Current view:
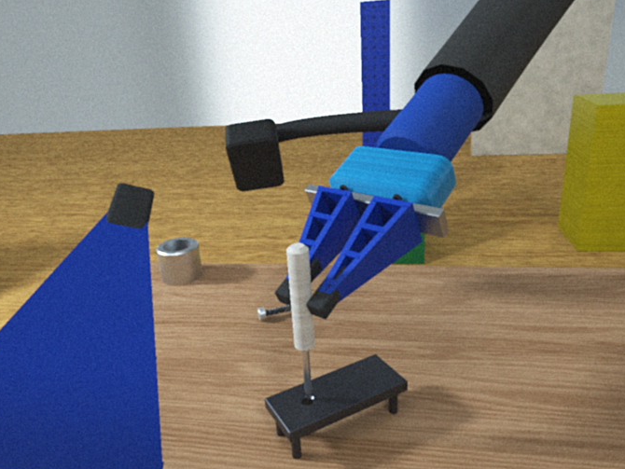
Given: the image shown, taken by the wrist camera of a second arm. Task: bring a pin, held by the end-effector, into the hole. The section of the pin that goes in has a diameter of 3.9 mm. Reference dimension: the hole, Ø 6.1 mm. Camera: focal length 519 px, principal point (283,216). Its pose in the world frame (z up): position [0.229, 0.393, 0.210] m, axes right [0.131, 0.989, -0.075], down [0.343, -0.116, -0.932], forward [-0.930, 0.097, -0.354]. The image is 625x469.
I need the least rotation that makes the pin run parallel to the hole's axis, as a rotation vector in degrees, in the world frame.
[0, 0, 0]
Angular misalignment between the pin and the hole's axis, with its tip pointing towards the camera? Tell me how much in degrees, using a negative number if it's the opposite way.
0
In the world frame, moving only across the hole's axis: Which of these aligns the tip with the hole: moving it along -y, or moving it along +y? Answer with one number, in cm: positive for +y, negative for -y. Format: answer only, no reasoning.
-0.09
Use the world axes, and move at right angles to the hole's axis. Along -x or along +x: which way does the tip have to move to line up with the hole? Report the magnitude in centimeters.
0.08 cm +x
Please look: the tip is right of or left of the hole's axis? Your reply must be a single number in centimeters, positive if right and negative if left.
0.08
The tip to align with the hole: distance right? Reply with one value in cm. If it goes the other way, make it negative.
-0.08
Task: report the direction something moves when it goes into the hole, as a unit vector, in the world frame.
[0.00, 0.00, -1.00]
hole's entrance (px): (307,400)
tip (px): (308,398)
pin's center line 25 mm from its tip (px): (305,359)
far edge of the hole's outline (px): (307,396)
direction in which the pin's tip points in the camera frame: [0.08, 0.93, 0.35]
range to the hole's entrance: 29.0 cm
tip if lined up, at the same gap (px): (307,399)
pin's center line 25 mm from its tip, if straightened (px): (306,359)
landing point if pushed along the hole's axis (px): (308,398)
